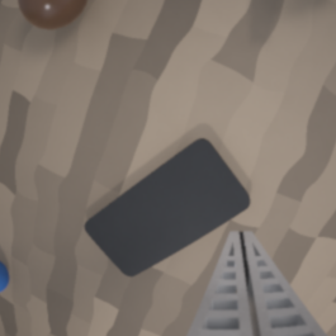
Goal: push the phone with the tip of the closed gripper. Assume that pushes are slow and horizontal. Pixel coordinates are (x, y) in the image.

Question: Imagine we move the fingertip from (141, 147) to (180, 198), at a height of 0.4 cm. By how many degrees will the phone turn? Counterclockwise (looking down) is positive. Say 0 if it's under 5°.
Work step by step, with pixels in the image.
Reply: In the image, it goes mostly down.
The center of mass is at (160, 216).
The push's line passes right of the center of mass.
Pushing down, right of the center of mass, turns it clockwise.
Answer: -24
